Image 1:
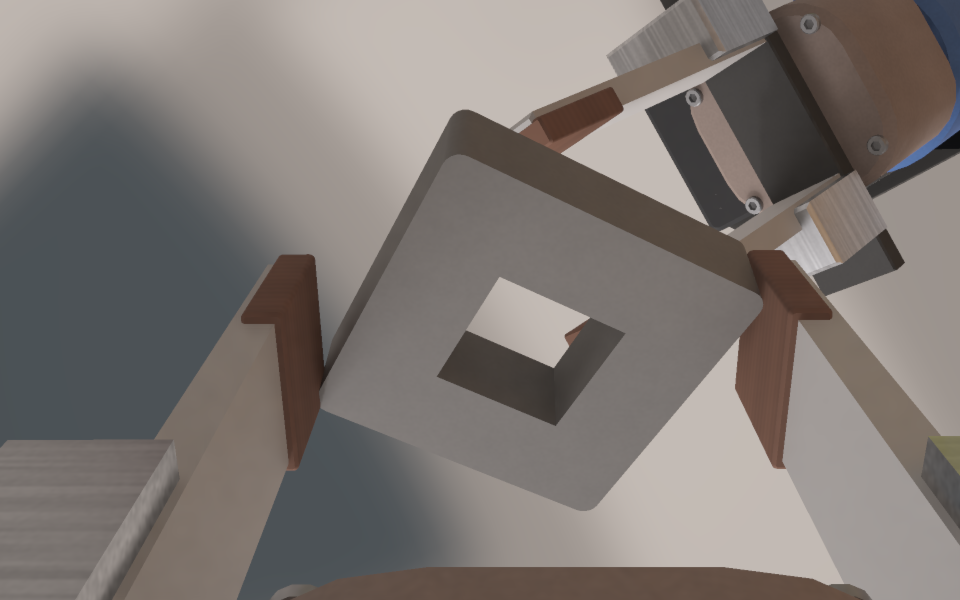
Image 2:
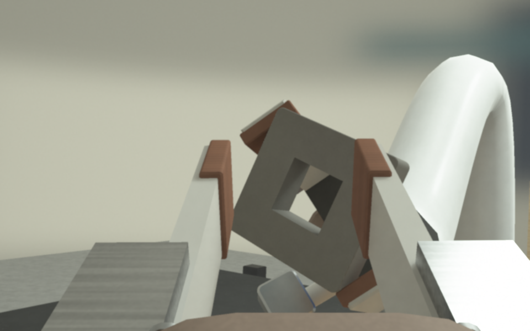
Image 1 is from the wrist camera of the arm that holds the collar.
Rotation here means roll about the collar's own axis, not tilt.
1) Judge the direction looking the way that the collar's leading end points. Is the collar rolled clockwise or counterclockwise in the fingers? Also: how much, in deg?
28° clockwise

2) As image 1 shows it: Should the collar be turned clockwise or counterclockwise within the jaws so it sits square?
counterclockwise
